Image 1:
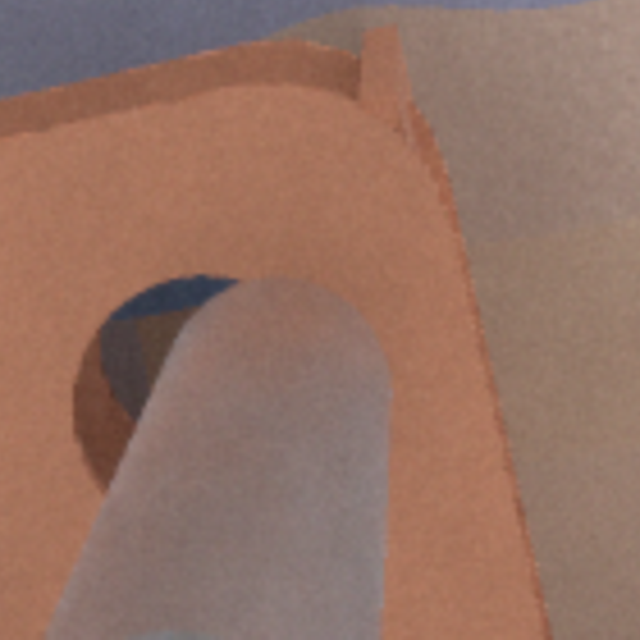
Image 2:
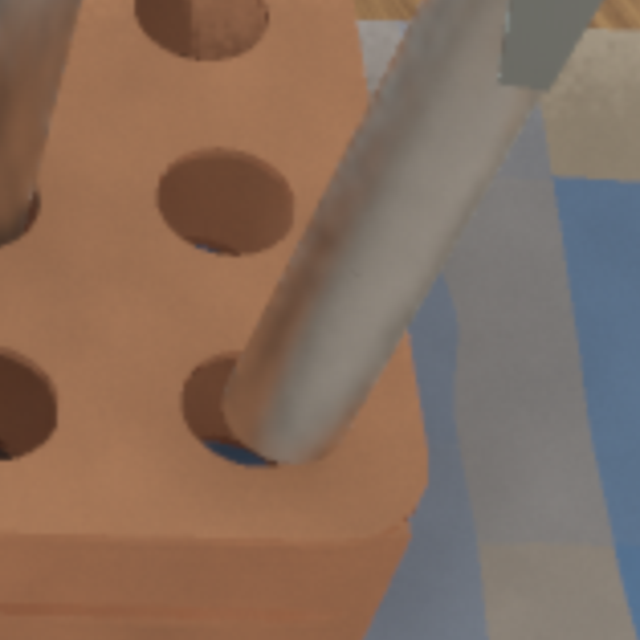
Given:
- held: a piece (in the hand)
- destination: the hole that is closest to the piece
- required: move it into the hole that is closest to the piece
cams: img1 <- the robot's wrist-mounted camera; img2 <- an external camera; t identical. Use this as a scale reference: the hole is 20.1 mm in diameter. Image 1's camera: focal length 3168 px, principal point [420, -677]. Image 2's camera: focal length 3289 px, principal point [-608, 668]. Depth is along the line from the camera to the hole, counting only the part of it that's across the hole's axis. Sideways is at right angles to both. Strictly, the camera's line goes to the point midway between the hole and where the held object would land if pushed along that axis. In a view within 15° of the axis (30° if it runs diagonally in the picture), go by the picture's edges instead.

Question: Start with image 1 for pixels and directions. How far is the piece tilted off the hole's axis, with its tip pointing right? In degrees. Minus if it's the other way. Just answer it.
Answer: 1
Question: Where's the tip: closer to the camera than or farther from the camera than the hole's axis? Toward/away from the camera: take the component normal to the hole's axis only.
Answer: closer
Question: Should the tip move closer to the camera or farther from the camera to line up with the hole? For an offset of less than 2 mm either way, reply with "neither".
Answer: farther
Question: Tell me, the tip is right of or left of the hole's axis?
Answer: right
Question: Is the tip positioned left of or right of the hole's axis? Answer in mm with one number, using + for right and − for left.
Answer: 5.4
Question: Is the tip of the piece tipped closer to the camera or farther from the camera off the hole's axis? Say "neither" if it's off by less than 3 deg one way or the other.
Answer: farther
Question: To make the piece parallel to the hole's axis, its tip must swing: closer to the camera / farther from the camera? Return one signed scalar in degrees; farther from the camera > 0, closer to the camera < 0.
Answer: -4
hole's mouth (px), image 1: [202, 407]
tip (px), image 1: [276, 396]
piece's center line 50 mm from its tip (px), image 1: [238, 557]
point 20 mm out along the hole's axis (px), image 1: [184, 485]
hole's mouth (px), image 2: [253, 408]
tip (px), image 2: [284, 411]
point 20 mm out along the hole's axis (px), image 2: [287, 319]
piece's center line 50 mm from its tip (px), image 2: [412, 175]
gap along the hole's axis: 8.4 mm
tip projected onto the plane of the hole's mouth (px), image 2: [270, 447]
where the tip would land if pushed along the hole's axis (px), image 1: [280, 366]
